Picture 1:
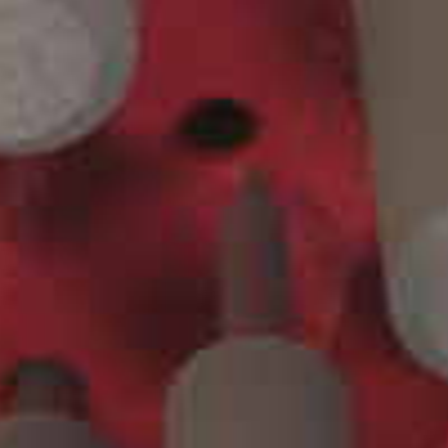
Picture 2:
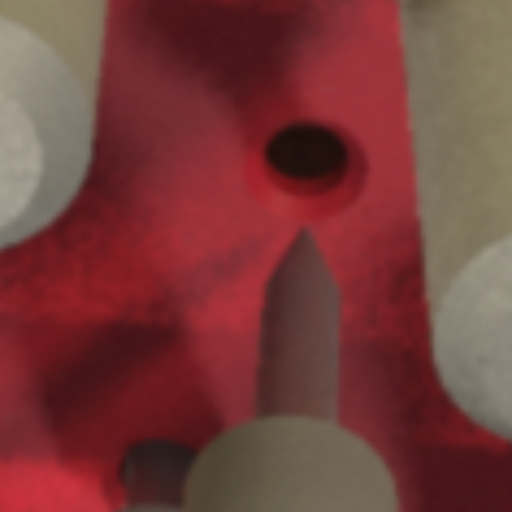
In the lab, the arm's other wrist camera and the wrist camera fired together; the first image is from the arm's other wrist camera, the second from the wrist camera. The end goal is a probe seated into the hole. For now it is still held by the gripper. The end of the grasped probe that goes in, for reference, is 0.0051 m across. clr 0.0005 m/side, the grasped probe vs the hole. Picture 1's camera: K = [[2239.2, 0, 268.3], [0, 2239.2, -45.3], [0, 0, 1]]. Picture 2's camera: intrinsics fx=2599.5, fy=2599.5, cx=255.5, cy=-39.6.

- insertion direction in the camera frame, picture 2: [0.00, -0.46, 0.89]
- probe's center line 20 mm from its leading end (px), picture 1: (256, 327)
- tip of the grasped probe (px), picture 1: (254, 168)
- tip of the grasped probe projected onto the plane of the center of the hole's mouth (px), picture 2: (304, 203)
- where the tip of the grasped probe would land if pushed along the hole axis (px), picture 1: (253, 145)
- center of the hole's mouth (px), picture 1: (219, 139)

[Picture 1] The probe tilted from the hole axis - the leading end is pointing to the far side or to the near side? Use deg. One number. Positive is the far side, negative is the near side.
-2.6

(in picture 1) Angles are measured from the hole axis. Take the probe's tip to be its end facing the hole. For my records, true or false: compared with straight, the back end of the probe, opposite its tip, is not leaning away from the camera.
False
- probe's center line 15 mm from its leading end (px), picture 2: (297, 362)
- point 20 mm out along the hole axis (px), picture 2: (311, 340)

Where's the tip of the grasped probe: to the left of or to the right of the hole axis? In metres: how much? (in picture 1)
right, 0.0027 m

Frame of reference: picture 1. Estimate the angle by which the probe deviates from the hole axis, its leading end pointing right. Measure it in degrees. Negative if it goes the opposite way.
0.5
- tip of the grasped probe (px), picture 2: (304, 231)
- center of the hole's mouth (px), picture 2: (306, 169)
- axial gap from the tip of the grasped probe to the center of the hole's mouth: 0.0035 m

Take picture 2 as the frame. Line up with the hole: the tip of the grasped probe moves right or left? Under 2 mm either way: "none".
none
